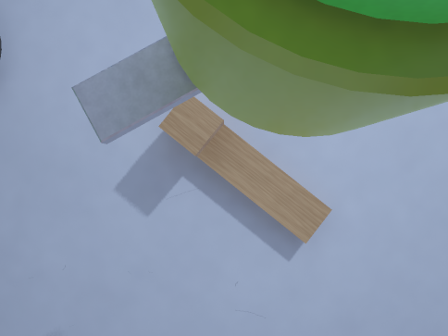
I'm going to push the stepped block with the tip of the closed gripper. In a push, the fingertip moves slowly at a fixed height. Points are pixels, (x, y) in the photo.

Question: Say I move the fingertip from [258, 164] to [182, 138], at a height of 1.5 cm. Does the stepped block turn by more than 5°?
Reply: No
